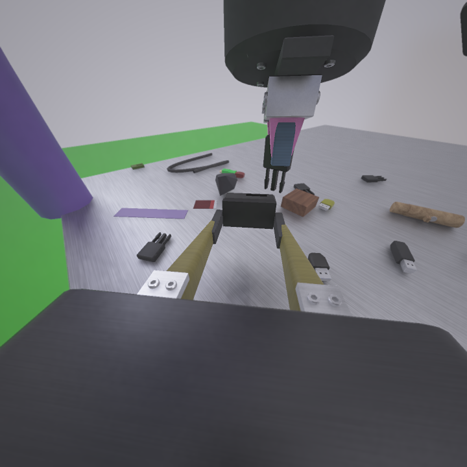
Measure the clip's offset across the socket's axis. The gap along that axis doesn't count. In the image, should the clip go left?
Yes
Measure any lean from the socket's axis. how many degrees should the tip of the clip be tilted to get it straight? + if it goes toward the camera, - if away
+10°
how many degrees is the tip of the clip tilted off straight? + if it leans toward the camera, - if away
-10°
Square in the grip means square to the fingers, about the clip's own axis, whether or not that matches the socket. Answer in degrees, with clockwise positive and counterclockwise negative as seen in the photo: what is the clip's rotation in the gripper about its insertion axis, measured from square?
+28°
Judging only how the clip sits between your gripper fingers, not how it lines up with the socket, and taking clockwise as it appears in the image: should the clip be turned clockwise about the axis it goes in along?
No
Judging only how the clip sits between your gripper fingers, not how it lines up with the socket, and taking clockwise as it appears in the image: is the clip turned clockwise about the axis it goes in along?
Yes
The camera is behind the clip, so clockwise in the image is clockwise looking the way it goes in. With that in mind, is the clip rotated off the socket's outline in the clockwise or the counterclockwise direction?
It's rotated off in the clockwise direction.
